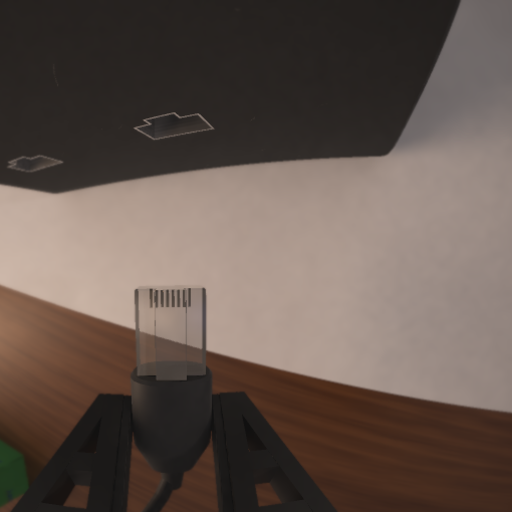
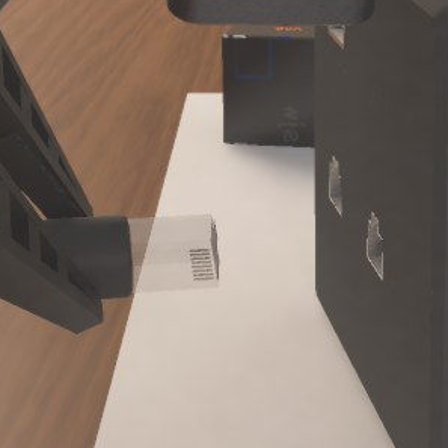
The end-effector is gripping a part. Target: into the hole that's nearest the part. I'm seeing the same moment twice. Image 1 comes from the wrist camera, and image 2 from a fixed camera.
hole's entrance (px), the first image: [174, 127]
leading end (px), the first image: [170, 286]
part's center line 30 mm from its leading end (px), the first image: [172, 441]
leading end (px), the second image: [214, 250]
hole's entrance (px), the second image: [375, 248]
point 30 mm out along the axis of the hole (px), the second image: [207, 258]
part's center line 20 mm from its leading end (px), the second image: [99, 257]
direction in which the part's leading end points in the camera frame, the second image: [0.98, -0.05, 0.21]
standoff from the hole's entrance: 28.6 mm
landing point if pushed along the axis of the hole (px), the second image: [374, 240]
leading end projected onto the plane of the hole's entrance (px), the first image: [166, 126]

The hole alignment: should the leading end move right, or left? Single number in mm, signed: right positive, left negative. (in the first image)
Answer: 1.4

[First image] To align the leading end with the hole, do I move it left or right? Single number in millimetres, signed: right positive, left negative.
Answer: 1.4

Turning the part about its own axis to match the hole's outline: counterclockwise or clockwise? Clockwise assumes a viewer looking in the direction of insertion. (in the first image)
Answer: counterclockwise

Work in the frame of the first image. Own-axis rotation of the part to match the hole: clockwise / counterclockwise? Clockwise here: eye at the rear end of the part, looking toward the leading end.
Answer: counterclockwise

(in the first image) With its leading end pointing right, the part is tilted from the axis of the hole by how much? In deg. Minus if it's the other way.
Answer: 0.0
